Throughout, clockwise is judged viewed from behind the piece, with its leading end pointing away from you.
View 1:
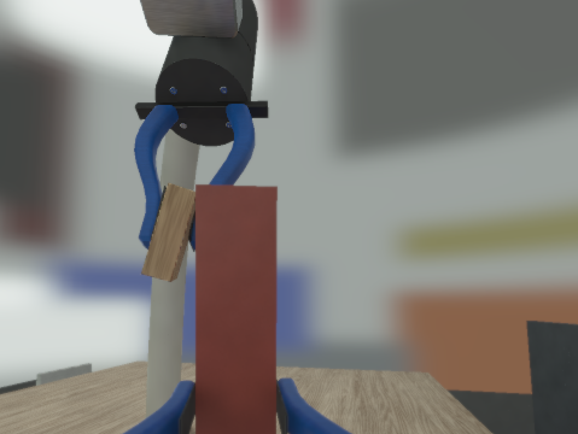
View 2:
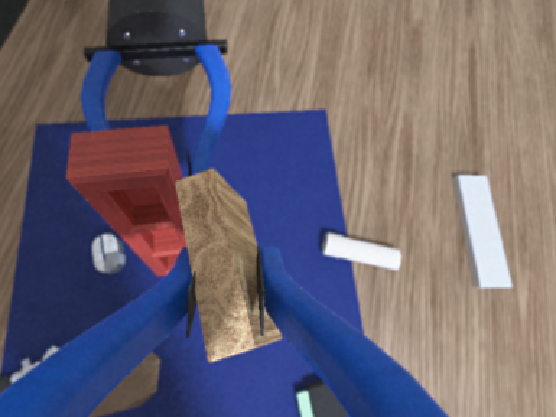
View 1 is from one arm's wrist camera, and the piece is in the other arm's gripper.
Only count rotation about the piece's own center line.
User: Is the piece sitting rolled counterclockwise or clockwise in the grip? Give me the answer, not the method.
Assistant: Counterclockwise

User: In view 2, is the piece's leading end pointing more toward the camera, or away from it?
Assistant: Away

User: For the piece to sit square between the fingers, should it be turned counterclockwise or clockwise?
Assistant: Clockwise
